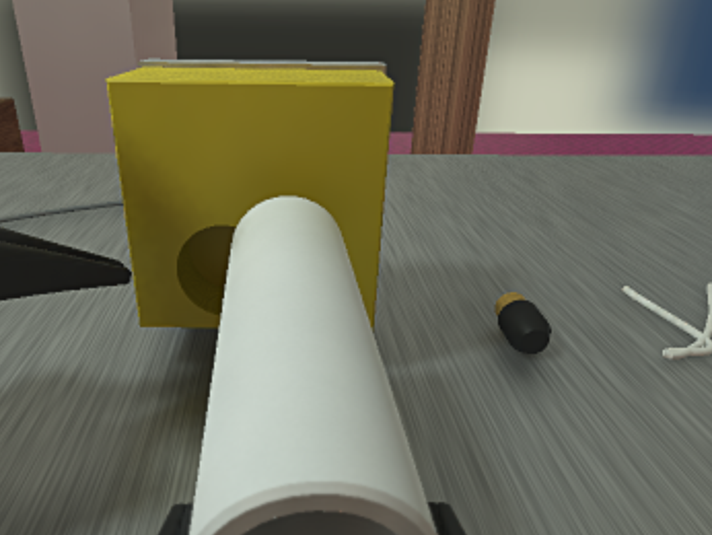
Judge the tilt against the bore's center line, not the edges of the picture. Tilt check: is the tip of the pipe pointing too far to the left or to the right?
left

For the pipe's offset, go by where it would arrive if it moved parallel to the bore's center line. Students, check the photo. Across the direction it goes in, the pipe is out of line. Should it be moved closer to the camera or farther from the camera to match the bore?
Farther

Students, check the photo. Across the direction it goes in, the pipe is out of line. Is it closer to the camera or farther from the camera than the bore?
Closer

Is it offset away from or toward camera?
Toward

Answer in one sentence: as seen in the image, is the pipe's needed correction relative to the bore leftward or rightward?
Its needed correction is leftward.
